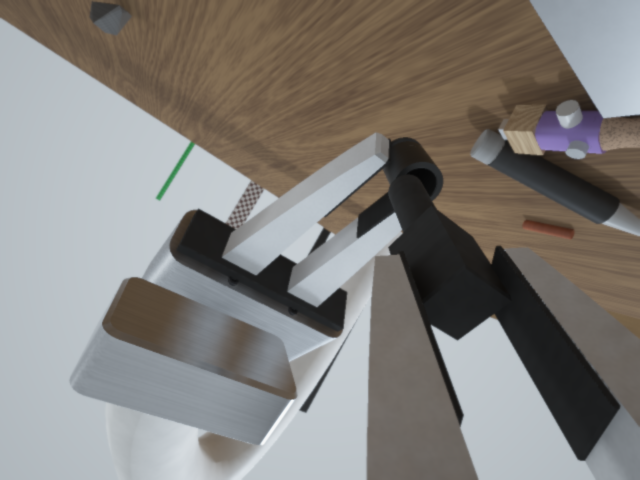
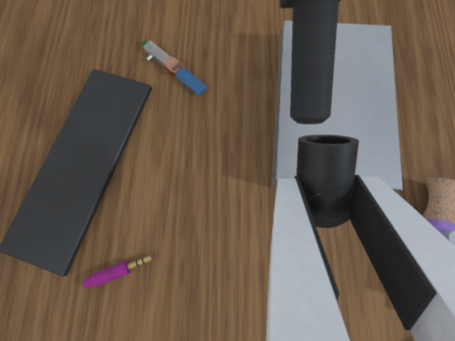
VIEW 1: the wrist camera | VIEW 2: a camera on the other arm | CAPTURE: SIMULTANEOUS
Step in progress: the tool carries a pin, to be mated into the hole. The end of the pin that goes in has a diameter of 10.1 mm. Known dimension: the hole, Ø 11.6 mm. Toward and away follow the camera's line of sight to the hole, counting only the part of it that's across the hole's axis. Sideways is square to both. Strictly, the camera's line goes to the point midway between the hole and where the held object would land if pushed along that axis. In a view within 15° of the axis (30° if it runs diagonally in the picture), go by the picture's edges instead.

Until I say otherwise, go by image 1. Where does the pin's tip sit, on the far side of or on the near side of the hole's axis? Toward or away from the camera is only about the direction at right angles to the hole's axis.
near side
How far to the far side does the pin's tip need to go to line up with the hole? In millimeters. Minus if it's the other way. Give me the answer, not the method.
4.7
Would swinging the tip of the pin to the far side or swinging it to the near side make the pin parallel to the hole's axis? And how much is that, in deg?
near side, 1°
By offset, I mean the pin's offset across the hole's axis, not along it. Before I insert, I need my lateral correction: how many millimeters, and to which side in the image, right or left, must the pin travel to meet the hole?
4.0 mm, right
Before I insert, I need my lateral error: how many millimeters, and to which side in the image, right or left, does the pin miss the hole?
4.0 mm, left
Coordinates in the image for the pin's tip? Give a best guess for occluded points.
(404, 187)
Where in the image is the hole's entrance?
(418, 185)
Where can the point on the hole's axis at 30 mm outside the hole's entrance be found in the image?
(450, 239)
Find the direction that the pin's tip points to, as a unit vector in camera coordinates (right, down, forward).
[-0.03, -0.56, 0.83]
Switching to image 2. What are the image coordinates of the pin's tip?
(309, 122)
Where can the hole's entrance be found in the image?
(327, 139)
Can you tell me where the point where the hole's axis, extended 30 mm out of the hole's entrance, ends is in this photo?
(337, 17)
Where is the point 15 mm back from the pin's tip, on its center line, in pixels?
(312, 61)
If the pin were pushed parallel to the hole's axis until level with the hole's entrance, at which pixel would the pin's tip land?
(308, 141)
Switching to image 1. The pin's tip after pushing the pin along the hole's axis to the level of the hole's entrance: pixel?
(400, 180)
